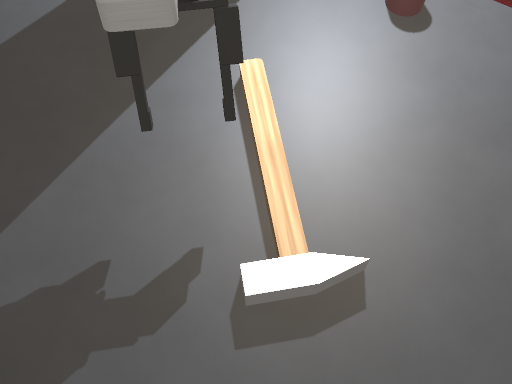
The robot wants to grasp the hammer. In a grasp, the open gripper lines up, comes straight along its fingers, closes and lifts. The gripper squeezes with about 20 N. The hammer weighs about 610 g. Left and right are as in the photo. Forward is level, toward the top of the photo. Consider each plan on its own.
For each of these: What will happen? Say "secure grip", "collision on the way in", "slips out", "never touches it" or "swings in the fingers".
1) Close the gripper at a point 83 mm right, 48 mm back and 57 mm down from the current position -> never touches it
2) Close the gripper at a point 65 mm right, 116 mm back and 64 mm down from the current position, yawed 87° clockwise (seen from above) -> secure grip
